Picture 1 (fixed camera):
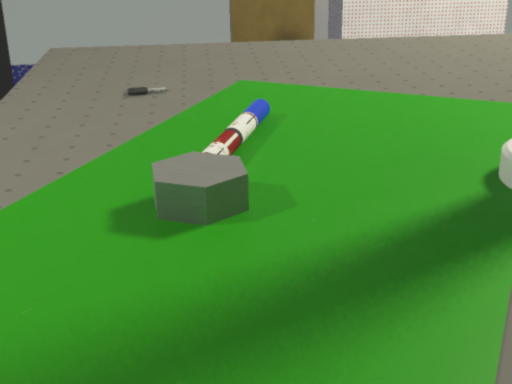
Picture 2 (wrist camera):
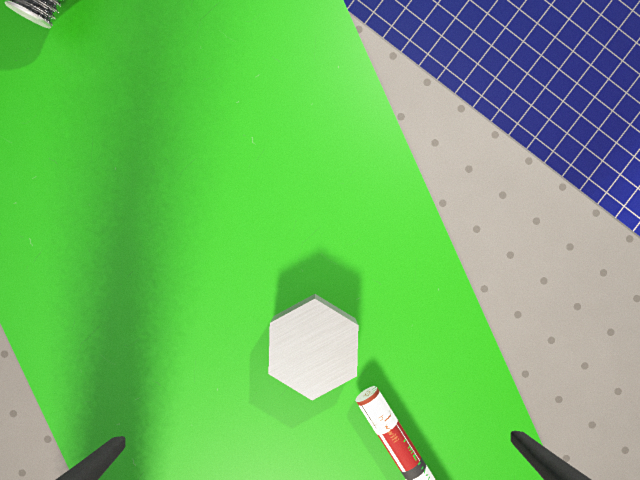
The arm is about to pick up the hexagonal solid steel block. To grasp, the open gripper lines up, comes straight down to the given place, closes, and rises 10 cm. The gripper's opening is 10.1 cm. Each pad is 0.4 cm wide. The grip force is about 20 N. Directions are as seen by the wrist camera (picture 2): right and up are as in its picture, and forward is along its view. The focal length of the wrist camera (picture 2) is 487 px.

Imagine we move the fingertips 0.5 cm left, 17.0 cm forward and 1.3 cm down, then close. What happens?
It's held firmly, and lifts cleanly.
